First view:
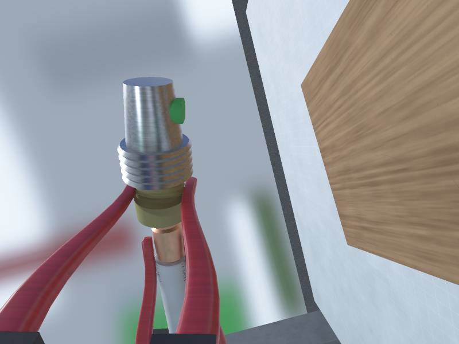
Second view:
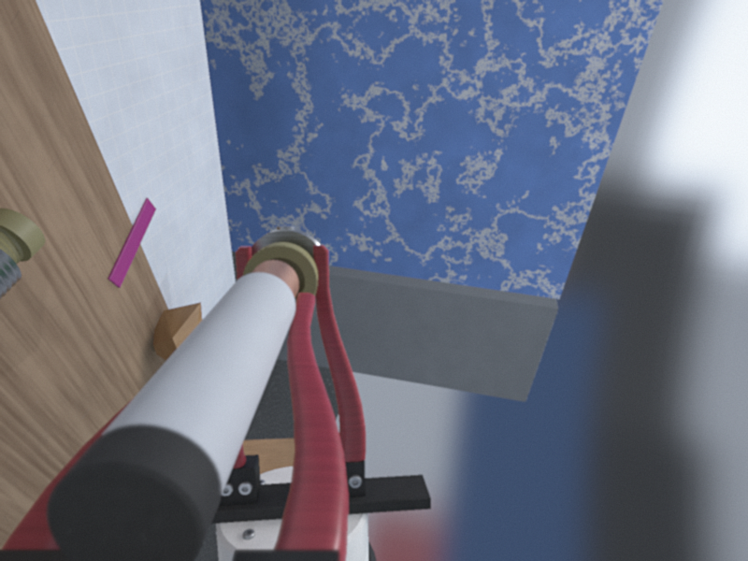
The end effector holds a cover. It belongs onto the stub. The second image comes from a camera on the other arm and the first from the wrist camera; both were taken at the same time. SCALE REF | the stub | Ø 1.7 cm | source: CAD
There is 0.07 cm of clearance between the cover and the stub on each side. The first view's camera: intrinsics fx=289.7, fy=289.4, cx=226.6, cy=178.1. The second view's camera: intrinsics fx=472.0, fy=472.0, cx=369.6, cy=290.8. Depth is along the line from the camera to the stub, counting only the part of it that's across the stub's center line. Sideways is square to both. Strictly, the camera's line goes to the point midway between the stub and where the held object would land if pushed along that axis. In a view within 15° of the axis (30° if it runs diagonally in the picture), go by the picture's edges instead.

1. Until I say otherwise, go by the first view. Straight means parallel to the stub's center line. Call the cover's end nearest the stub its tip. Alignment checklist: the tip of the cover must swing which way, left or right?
right

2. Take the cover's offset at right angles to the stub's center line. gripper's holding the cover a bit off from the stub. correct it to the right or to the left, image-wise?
to the right

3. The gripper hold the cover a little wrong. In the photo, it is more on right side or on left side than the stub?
Left side

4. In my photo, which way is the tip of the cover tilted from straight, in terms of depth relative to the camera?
Away from the camera

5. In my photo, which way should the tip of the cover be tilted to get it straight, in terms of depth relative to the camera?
Toward the camera

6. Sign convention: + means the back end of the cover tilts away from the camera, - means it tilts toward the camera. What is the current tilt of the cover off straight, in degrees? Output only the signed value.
-9

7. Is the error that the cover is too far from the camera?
No
